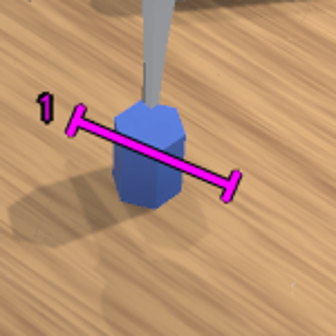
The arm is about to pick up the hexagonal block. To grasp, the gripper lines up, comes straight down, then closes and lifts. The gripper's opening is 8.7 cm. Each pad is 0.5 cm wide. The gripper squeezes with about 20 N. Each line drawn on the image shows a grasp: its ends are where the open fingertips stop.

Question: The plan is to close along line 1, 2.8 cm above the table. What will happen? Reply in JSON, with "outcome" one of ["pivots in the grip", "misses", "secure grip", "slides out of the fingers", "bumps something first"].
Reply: {"outcome": "secure grip"}
